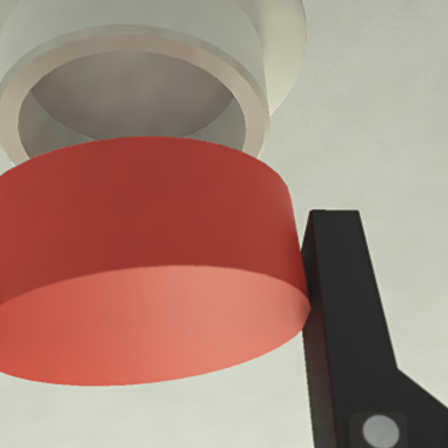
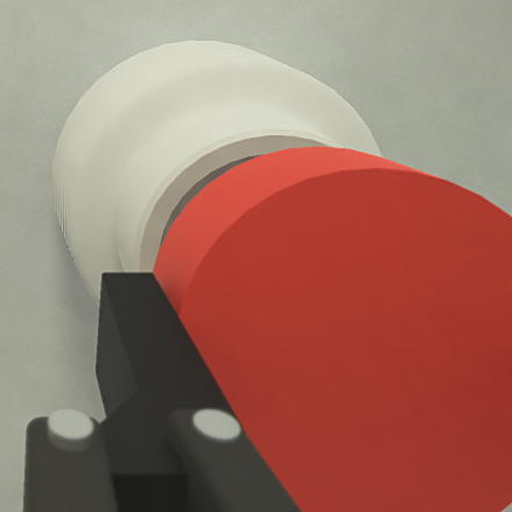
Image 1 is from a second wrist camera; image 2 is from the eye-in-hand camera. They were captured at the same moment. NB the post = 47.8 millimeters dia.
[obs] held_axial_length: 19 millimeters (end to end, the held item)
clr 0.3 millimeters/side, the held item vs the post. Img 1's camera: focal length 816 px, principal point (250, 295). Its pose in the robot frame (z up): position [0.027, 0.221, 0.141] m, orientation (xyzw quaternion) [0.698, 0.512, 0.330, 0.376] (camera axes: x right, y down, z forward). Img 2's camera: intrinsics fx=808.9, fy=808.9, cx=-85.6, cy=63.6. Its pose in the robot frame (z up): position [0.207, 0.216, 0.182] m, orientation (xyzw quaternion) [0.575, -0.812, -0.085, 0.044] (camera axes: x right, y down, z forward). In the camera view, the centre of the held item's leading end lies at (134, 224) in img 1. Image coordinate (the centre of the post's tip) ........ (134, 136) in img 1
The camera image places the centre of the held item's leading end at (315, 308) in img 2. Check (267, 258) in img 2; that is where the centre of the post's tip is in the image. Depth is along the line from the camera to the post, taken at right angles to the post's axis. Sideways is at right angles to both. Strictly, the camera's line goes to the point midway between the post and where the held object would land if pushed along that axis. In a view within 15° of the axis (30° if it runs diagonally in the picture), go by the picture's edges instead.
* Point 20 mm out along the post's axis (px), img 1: (134, 230)
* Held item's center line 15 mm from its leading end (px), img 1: (143, 309)
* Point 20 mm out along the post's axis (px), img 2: (319, 312)
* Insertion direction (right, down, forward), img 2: [0.03, -0.19, 0.98]
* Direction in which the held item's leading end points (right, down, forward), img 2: [0.10, -0.05, 0.99]
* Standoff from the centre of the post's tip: 18.8 mm
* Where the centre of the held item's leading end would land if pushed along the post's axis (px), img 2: (267, 258)
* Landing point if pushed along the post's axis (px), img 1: (134, 135)

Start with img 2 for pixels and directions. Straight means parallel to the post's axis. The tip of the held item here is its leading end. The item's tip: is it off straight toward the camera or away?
Away, by 8.7°.

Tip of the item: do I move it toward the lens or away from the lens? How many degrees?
Toward the lens, 8.7°
